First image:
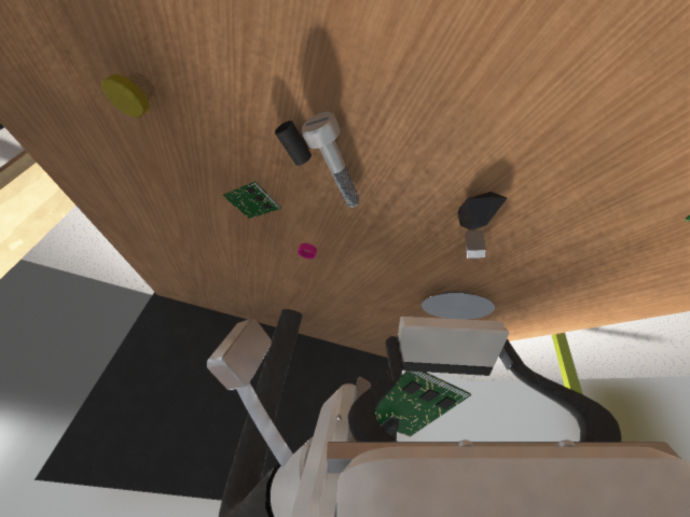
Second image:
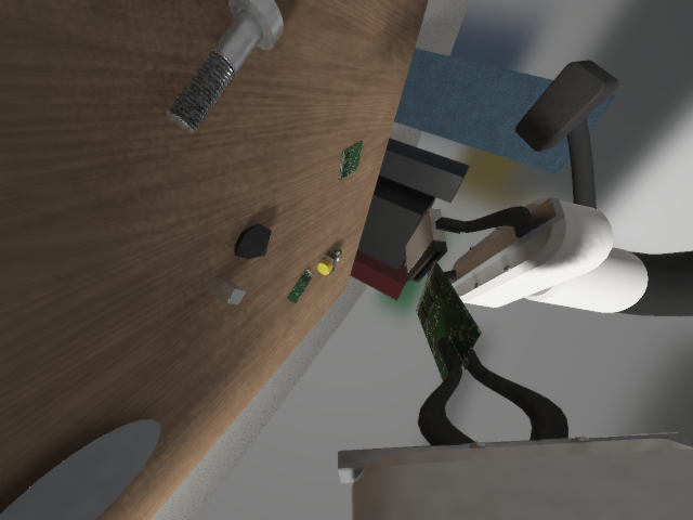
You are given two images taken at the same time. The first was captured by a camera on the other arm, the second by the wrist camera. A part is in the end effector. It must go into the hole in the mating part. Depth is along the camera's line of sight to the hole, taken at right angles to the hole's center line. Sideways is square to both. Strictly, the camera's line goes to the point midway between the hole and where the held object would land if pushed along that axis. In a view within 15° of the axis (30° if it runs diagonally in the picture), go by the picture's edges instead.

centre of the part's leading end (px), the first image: (443, 380)
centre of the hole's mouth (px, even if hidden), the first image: (440, 366)
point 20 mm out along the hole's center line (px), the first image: (434, 386)
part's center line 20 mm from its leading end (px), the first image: (422, 396)
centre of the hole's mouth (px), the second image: (425, 268)
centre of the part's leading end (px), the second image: (425, 286)
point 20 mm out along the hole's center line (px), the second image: (428, 293)
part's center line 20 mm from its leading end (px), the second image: (434, 305)
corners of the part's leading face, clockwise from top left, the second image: (433, 260), (435, 260), (417, 309), (415, 309)
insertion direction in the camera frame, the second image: [0.05, -0.89, 0.46]
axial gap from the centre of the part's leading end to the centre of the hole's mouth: 13.2 mm
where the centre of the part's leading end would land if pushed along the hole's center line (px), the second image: (423, 270)
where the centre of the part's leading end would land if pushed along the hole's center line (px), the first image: (447, 367)

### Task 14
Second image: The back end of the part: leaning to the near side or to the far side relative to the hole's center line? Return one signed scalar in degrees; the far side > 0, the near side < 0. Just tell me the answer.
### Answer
-28

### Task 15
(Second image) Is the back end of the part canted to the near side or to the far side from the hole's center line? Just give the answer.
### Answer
near side

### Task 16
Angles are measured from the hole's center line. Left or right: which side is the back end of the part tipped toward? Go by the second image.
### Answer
Right

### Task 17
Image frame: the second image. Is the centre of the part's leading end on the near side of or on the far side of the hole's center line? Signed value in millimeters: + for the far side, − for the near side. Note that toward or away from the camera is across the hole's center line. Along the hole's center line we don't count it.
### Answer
3.8

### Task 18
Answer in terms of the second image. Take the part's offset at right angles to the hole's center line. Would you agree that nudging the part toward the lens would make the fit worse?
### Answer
No

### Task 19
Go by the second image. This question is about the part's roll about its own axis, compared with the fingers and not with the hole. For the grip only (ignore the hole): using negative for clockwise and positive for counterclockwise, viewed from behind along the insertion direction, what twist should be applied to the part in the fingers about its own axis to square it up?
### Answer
9°

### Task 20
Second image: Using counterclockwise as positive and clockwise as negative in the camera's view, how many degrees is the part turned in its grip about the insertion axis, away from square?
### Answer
-9°

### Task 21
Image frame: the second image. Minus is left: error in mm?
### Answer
-1.6 mm

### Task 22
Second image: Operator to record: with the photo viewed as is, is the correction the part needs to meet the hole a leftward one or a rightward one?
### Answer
Rightward
